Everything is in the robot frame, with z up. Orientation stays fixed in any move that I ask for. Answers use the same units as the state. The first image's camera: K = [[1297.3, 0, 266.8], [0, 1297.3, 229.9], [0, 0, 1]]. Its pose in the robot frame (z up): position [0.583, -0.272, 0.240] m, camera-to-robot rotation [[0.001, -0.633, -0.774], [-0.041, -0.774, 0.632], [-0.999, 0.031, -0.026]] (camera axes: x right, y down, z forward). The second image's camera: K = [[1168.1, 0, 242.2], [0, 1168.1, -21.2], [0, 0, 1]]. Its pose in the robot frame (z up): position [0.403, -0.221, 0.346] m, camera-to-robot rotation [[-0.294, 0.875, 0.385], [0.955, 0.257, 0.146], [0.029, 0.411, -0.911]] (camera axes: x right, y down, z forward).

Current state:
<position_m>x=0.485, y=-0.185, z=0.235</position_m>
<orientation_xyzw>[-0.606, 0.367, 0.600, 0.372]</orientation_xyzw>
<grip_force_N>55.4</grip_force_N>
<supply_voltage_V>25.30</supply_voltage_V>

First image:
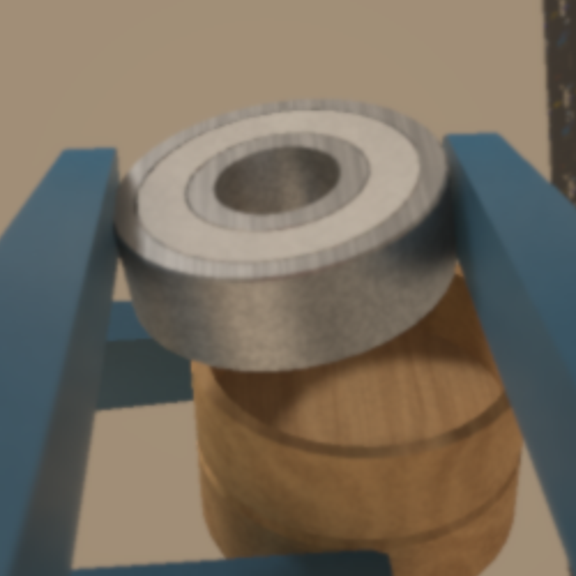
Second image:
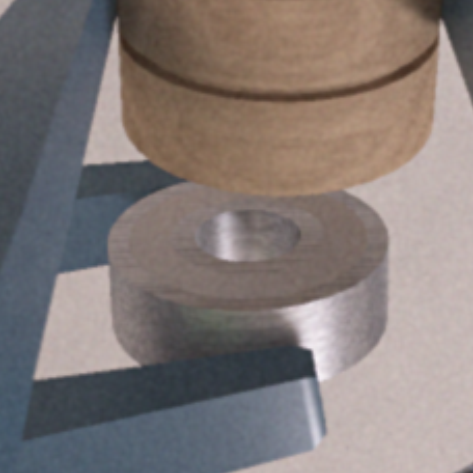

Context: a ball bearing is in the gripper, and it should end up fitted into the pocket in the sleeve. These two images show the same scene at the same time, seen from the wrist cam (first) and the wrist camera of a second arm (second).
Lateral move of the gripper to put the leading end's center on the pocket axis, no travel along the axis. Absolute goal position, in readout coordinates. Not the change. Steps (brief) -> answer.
Now at x=0.485, y=-0.185, z=0.235
Move by x=-0.001, y=0.003, z=-0.007
x: 0.485 - 0.001 = 0.484
y: -0.185 + 0.003 = -0.182
z: 0.235 - 0.007 = 0.228
Final answer: x=0.484, y=-0.182, z=0.228
